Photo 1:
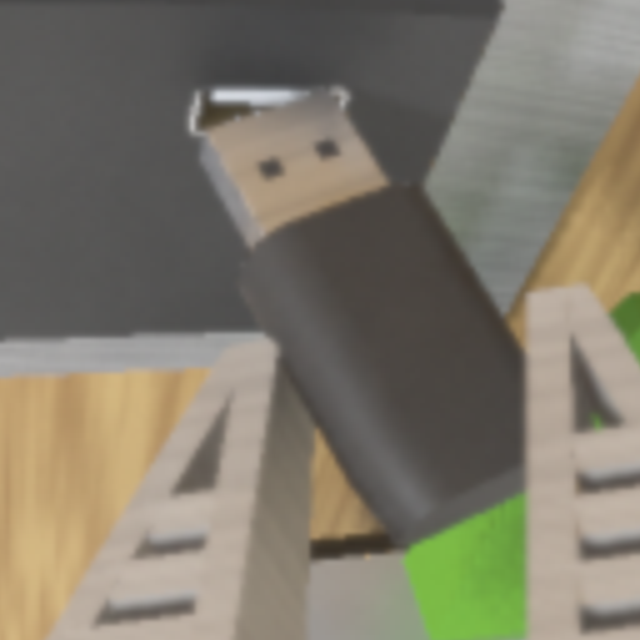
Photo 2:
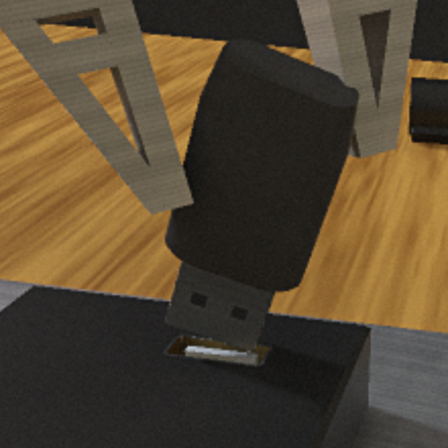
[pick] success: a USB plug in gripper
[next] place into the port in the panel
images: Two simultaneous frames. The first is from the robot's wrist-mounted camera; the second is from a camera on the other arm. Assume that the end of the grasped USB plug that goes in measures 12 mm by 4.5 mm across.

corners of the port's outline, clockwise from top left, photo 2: [180, 336], [270, 347], [259, 365], [165, 353]
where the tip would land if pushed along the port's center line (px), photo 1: [259, 102]
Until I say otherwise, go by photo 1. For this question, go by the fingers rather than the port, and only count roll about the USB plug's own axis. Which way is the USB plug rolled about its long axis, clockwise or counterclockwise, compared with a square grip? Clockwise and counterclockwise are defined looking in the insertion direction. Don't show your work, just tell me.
clockwise
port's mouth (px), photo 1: [268, 110]
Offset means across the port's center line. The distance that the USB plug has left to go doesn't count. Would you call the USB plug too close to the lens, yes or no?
Yes
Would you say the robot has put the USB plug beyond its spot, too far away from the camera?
No
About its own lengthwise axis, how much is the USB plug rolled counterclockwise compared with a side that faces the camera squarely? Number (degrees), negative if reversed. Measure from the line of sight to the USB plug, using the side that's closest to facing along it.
-24.4
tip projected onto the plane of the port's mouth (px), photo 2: [214, 345]
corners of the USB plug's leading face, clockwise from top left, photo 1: [203, 128], [330, 86], [321, 116], [198, 159]
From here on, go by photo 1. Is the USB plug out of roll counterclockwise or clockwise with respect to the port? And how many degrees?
6.6 degrees counterclockwise
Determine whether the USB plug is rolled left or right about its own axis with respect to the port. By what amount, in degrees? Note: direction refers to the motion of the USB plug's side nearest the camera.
6.6 degrees left
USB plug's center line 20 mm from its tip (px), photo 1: [376, 312]
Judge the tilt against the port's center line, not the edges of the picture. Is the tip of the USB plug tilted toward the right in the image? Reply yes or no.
no
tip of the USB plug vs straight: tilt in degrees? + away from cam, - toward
-12.0°
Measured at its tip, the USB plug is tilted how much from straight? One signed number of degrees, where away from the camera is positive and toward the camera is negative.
-12.0°
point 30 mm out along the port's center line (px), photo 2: [205, 126]
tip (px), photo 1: [264, 122]
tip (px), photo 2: [213, 330]
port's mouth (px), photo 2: [218, 350]
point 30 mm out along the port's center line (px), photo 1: [336, 402]
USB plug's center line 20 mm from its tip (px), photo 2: [251, 205]
